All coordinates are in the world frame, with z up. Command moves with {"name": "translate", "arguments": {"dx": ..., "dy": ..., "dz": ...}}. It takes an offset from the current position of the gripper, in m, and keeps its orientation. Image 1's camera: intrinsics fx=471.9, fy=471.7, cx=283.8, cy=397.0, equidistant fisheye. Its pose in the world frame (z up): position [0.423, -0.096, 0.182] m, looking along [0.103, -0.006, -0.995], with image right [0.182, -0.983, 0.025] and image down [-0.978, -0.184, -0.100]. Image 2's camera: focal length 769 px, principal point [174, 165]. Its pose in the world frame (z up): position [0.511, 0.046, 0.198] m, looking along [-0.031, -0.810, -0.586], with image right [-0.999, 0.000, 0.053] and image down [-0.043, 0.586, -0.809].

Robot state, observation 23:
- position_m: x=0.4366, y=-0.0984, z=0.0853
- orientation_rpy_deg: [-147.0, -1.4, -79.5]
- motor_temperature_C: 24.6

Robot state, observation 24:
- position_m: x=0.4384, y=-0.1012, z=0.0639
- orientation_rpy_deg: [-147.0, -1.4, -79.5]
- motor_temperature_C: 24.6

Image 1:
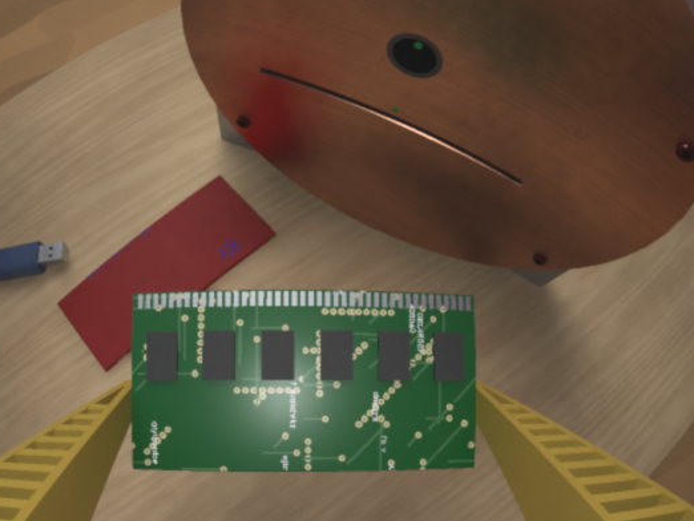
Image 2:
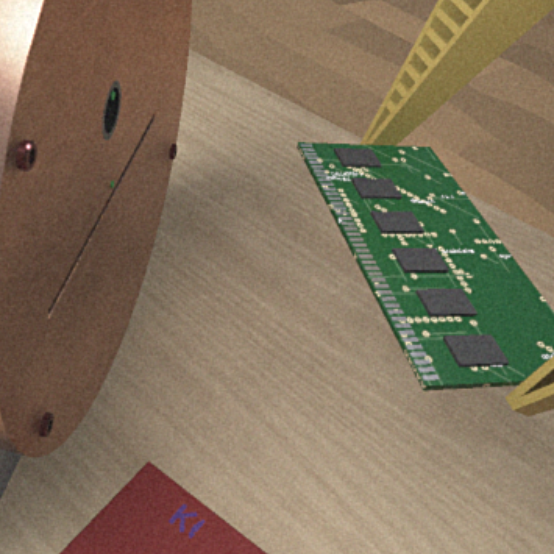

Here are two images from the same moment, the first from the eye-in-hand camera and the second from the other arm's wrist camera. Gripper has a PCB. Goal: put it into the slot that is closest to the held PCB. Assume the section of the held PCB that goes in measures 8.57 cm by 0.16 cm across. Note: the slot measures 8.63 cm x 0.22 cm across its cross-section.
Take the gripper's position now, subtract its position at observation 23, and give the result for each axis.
x=0.0018, y=-0.0028, z=-0.0214
